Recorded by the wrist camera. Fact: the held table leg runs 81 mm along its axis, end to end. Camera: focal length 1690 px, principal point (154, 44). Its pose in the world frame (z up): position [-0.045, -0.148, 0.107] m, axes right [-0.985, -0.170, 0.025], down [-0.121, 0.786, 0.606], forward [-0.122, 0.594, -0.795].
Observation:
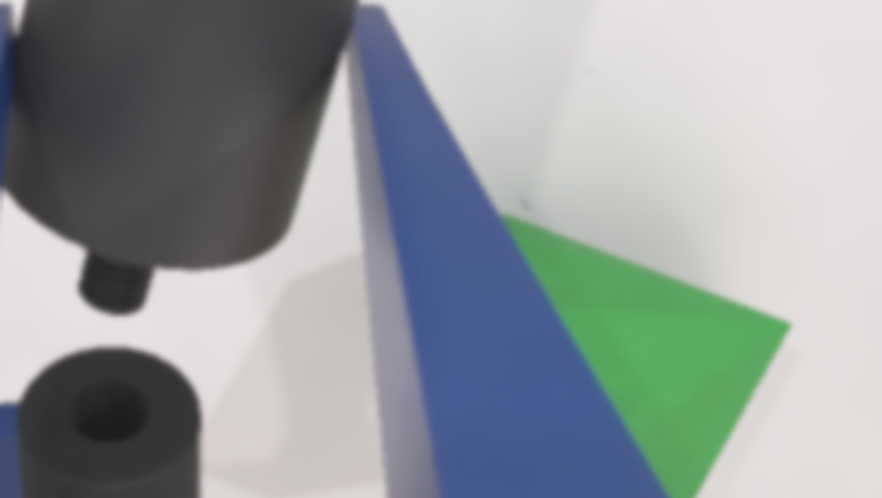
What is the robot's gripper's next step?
Tilt the held table leg's tail end 13° left and 7° towards the camera, pivoting on its tip. Shift the held table leg 0.6 mm left and 5.7 mm towards the camera. Then push it straight in.
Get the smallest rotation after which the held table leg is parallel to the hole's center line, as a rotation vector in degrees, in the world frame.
[-7, -1, 13]
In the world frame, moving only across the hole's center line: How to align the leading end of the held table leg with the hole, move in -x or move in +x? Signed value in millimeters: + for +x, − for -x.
0.5
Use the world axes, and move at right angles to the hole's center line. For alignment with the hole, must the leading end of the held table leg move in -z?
No
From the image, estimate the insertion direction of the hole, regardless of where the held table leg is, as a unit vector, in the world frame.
[-0.17, 0.98, 0.02]
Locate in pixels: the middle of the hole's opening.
(109, 411)
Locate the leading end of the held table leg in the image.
(111, 294)
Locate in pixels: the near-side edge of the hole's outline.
(110, 443)
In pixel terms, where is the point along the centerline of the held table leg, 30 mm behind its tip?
(175, 56)
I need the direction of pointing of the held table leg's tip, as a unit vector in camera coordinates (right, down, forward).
[-0.22, 0.85, 0.47]
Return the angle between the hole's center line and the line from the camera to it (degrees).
41°
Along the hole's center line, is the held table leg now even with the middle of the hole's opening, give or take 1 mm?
No
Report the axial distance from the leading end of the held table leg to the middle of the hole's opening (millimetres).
11.9 mm
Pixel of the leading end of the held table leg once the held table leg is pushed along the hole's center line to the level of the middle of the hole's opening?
(113, 371)
